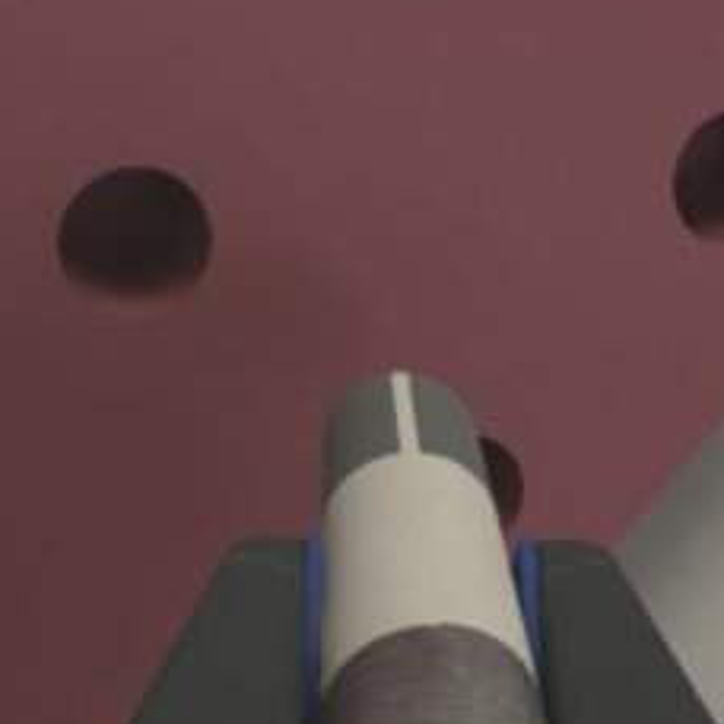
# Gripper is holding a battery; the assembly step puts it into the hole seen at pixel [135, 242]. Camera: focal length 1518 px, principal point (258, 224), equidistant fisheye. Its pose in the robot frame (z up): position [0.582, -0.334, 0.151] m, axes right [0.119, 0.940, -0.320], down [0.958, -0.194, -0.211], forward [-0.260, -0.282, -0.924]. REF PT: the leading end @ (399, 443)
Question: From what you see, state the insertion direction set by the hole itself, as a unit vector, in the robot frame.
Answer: [-0.50, -0.41, -0.76]

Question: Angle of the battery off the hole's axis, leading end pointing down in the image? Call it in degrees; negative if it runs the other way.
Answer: 0

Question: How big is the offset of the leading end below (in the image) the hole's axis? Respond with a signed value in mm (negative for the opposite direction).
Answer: +10.6

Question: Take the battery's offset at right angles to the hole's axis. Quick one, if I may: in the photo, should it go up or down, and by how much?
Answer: Up, 10.6 mm

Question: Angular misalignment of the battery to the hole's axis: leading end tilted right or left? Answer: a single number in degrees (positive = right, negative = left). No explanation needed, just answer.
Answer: +14

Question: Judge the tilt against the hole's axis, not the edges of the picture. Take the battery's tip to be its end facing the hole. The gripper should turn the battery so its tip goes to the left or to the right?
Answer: So the tip goes to the left.

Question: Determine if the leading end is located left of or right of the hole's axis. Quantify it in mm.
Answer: Right, 15.6 mm

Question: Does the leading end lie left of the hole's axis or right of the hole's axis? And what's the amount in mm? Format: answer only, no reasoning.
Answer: Right, 15.6 mm
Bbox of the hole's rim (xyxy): [57, 166, 212, 317]
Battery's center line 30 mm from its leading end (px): (425, 674)
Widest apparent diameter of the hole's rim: 156 px
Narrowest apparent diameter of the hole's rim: 149 px
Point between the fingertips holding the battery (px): (417, 559)
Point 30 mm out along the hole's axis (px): (200, 377)
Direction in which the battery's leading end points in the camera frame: [0.04, -0.25, 0.97]
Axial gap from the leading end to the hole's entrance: 16.6 mm
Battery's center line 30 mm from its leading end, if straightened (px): (565, 660)
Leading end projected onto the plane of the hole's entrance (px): (338, 364)
